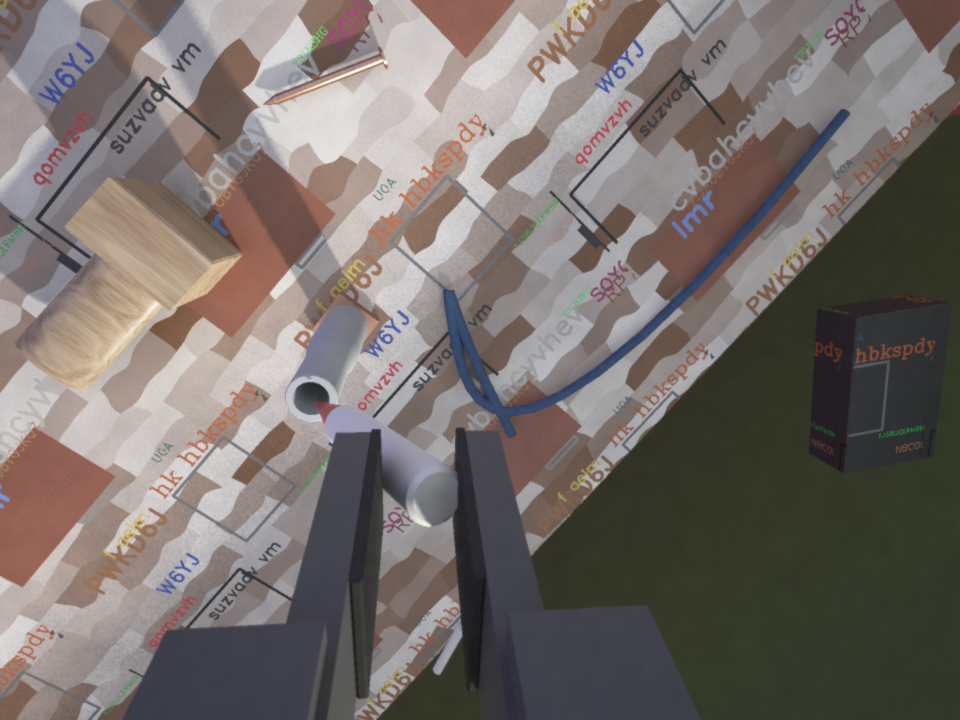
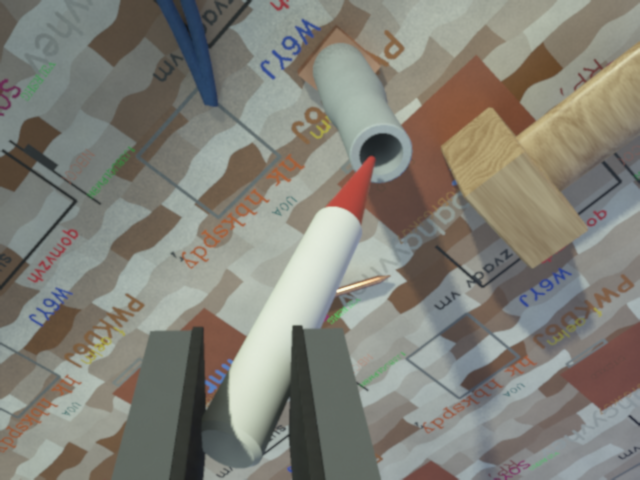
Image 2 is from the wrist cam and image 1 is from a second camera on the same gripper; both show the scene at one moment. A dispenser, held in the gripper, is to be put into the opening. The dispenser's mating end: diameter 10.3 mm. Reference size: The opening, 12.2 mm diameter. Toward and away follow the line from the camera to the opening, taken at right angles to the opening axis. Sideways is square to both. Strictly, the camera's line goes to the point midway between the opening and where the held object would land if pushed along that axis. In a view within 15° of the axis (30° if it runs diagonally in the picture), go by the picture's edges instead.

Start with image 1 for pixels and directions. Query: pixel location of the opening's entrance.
(311, 398)
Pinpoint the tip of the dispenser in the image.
(319, 404)
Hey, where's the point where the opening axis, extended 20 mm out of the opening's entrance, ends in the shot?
(299, 424)
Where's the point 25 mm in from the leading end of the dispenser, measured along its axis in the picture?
(339, 420)
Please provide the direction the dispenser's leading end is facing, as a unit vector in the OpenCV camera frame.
[-0.49, -0.11, 0.87]
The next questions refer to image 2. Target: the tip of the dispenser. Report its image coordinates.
(371, 159)
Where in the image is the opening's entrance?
(381, 154)
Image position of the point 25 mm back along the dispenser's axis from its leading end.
(345, 212)
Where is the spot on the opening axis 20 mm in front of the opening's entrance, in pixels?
(395, 183)
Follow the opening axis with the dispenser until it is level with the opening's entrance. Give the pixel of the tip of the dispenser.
(368, 153)
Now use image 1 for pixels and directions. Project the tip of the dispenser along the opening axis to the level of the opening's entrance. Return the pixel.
(321, 399)
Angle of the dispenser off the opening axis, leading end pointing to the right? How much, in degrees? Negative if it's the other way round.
-16
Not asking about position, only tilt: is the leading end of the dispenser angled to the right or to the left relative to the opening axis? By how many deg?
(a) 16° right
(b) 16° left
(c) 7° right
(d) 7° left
b
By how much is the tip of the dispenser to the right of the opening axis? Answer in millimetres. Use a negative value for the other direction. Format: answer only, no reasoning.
3.2
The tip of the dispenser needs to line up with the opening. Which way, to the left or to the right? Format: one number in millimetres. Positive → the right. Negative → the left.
-3.2
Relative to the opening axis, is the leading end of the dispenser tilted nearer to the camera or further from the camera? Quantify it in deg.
Further, 20°
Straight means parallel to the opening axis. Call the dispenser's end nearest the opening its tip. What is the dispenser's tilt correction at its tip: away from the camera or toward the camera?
The tip needs 20° toward the camera.
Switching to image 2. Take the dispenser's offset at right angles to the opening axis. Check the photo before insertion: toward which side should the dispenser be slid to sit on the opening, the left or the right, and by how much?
The right, 2.9 mm
